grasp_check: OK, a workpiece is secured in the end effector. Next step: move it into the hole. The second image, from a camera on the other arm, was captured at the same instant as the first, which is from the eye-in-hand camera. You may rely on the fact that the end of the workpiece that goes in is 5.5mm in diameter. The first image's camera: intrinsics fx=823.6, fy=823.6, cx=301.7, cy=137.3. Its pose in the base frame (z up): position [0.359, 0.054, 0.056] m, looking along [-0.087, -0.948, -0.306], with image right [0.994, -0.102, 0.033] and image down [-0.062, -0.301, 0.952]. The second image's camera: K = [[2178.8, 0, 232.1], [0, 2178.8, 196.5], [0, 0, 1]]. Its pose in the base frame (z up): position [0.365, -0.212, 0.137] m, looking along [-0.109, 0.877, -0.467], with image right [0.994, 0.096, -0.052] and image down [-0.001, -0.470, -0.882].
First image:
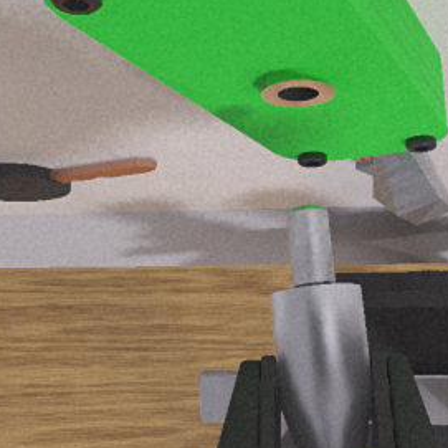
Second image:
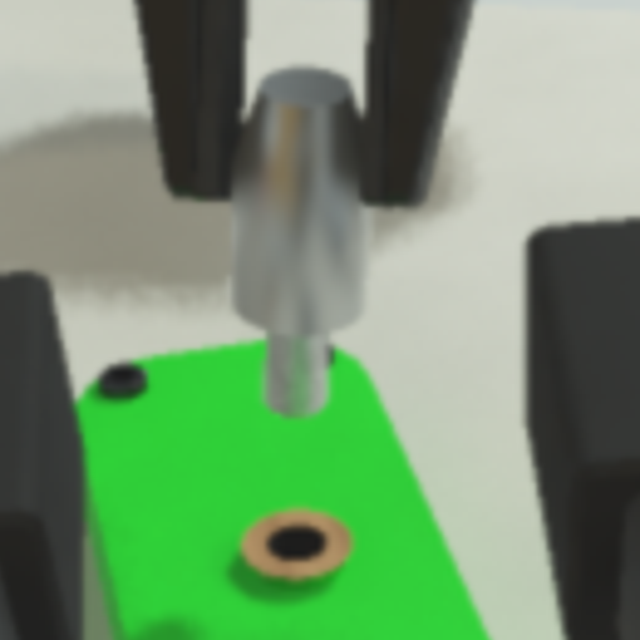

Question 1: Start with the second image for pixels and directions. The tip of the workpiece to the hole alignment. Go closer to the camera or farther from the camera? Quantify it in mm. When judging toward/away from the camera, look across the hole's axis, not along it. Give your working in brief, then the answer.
The second image: leading end at [294, 407], hole at [297, 543]
The first image: leading end at [306, 207], hole at [298, 93]
Let g be the gap along the axis, d the offset away from the second image's camera, and s the offset to the right in the second image
s ≈ 0.3 mm
In the second image it looks 11.9 mm out along the axis: 0.8 g + 0.6 d = 11.9
In the first image it looks 15.1 mm out along the axis: 0.93 g - 0.35 d - 0.07 s = 15.1
Solving: g = 15.8 mm, d = -1.2 mm
=> 1.2 mm farther
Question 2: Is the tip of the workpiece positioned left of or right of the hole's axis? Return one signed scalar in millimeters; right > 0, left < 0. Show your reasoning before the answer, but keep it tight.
Leading end at [294, 407], hole at [297, 543]
Gap along the axis ≈ 15.7 mm
Pushed straight in, it lands at [301, 551]
Its miss has a component of 3.7 px right
Scale that way ≈ 10.93 px/mm
Offset = 3.7 / 10.93 = 0.3 mm
=> 0.3
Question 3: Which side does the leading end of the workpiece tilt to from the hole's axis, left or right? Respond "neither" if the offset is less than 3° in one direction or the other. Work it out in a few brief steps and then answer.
Leading end at [294, 407]
30 mm back along its center line: [305, 99]
If it were straight, that would be at [280, 98]
The difference has a component of 25.1 px right
At about 12.28 px/mm, that's 25.1 / 12.28 = 2.0 mm
Its back end leans asin(2.0 / 30) = 4° that way, so its leading end points left
=> left
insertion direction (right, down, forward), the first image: [-0.03, -0.95, 0.31]
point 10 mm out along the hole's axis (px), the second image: [292, 453]
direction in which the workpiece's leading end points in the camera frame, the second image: [-0.02, 0.88, 0.48]
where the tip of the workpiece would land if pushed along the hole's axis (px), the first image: [302, 96]
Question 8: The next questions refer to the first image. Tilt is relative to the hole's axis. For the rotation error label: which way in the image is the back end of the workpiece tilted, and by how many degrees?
Right, 4°
